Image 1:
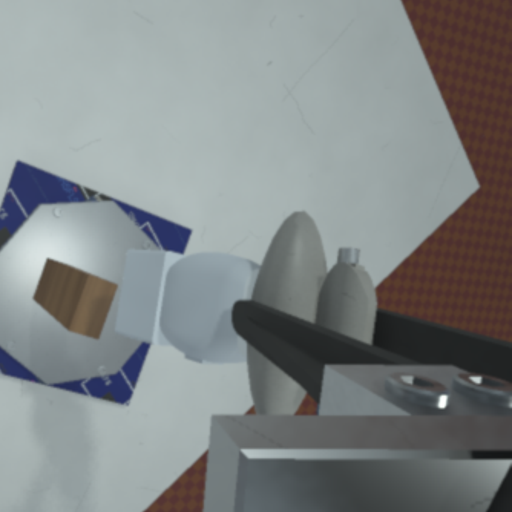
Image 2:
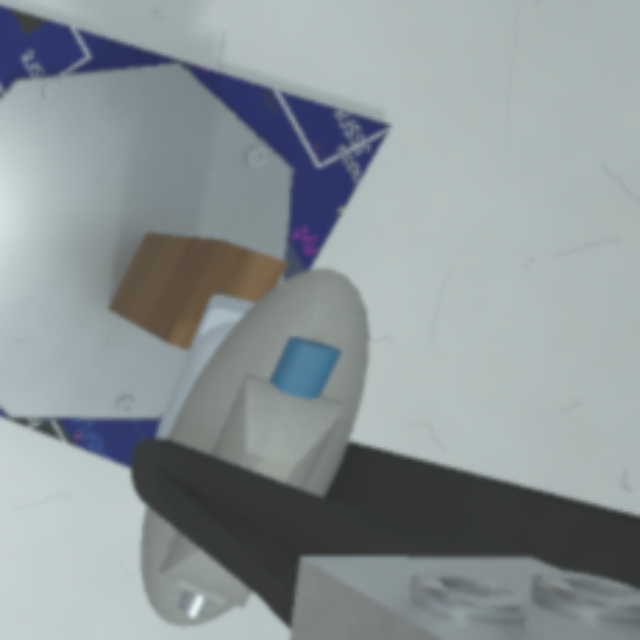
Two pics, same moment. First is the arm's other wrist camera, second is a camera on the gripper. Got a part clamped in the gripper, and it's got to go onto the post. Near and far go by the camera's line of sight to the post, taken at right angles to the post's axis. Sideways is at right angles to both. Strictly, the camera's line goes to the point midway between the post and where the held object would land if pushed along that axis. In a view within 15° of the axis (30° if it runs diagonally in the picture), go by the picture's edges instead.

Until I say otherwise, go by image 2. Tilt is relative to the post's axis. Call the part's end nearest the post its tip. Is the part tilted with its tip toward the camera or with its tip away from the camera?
It's tilted 16° with its tip away from the camera.
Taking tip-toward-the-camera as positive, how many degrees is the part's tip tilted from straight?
-16 degrees
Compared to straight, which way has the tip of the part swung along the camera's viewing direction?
Away from the camera
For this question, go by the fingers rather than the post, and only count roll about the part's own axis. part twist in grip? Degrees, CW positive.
+11°
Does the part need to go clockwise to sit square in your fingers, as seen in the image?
No
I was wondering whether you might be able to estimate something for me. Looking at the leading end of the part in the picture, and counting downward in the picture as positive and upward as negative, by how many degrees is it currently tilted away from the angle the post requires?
-10°
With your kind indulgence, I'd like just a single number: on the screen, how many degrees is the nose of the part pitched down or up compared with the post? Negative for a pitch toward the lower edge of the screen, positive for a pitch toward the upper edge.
+10°
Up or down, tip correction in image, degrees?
Down 10°
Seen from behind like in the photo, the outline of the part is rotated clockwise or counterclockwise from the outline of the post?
counterclockwise
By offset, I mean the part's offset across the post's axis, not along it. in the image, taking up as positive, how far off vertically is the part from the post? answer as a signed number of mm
-13 mm
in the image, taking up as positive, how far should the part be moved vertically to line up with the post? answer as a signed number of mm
+13 mm
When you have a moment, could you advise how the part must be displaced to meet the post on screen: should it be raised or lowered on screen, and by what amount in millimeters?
Raised, 13 mm
